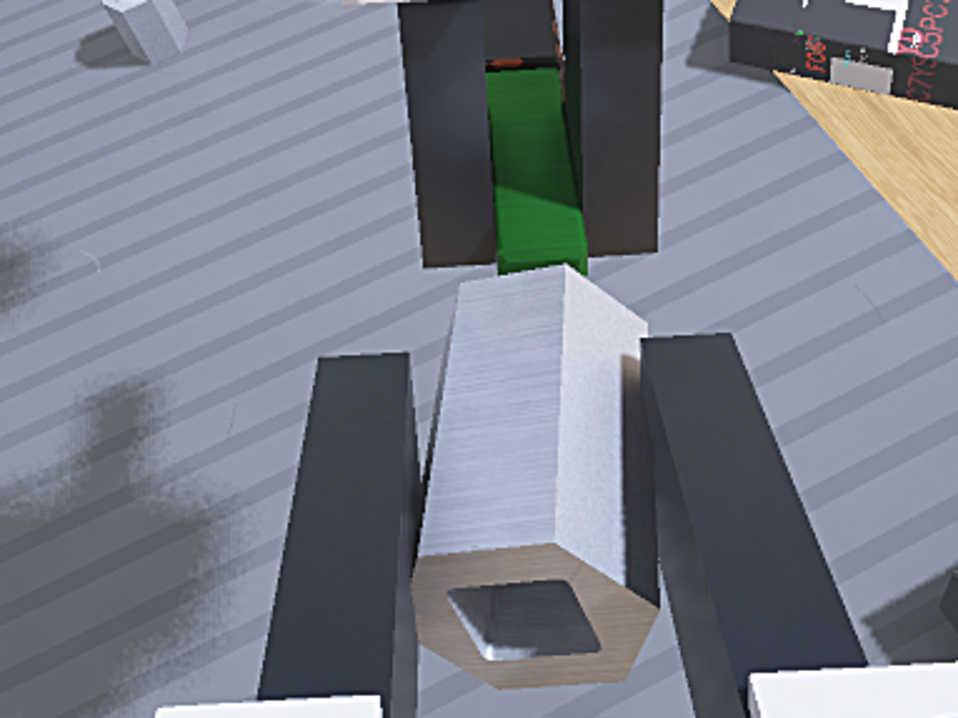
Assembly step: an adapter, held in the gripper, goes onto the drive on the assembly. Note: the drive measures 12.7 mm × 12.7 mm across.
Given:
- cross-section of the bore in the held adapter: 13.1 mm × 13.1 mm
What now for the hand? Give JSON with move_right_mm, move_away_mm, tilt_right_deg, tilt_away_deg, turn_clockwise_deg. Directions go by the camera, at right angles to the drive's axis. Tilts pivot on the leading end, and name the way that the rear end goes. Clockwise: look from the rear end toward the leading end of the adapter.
{"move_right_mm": 1.1, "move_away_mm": 3.3, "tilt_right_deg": 8, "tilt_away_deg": 10, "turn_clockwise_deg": 17}
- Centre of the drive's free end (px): [543, 282]
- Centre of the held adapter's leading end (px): [542, 337]
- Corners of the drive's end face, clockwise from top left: [505, 262], [581, 257], [580, 301], [507, 306]
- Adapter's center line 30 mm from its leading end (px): [528, 558]
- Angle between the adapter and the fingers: 15°
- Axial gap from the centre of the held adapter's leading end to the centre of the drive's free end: 10.7 mm
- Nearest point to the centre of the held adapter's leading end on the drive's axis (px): [552, 350]
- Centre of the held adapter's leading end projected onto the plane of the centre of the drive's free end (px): [534, 269]
